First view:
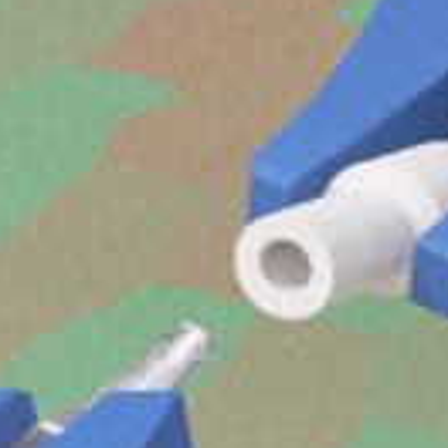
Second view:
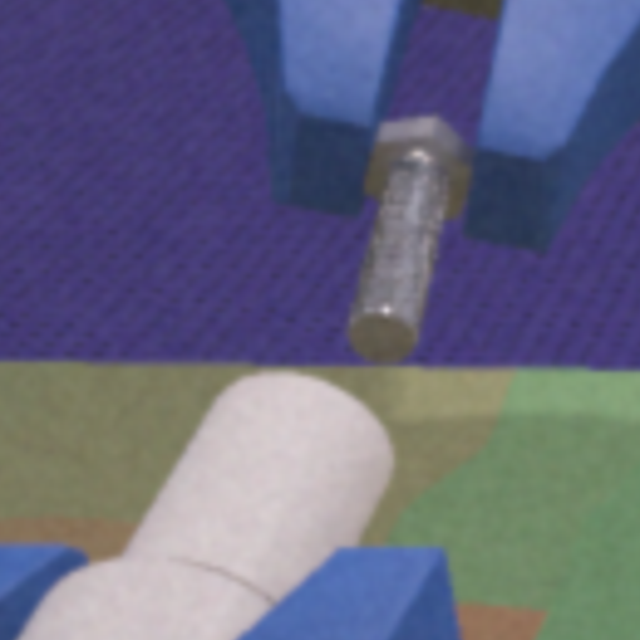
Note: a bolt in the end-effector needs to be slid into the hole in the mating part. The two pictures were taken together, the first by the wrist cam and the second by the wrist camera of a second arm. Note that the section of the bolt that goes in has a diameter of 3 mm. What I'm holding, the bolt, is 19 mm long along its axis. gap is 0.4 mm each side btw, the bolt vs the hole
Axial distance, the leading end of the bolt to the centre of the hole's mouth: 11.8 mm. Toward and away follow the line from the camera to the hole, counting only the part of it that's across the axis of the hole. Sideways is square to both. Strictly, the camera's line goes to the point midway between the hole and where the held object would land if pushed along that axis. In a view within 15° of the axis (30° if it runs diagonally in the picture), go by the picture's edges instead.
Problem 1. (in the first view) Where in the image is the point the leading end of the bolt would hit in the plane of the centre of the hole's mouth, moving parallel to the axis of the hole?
(287, 303)
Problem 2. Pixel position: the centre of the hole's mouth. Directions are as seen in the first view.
(284, 267)
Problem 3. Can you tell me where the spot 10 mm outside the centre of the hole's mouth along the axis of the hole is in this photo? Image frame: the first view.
(202, 298)
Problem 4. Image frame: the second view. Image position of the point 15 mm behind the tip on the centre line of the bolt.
(415, 190)
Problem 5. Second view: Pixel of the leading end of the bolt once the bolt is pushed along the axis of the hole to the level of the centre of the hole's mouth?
(298, 492)
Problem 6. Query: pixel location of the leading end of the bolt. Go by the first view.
(190, 344)
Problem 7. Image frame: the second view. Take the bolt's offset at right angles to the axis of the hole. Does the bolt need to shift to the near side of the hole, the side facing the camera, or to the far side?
near
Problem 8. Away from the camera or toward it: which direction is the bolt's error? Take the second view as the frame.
Away from the camera.
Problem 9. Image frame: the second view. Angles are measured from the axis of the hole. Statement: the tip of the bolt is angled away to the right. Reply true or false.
true
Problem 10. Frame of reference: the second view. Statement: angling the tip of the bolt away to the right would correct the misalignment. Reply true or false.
false
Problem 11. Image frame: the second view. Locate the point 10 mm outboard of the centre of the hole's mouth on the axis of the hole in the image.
(373, 313)
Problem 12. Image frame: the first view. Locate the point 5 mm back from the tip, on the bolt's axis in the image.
(158, 373)
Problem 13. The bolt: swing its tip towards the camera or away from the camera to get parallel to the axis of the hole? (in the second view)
Away
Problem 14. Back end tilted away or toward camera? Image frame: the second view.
away
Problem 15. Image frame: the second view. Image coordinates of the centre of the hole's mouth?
(301, 445)
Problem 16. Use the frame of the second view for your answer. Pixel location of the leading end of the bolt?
(381, 337)
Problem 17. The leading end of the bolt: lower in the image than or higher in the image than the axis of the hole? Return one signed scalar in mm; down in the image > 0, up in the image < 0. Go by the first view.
2
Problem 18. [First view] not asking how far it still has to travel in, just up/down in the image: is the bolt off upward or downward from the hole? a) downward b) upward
a
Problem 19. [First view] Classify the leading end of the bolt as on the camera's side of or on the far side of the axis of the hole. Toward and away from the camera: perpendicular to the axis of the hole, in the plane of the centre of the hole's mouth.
Far side
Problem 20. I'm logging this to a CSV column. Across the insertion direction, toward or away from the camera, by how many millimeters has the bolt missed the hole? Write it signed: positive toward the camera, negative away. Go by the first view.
-1
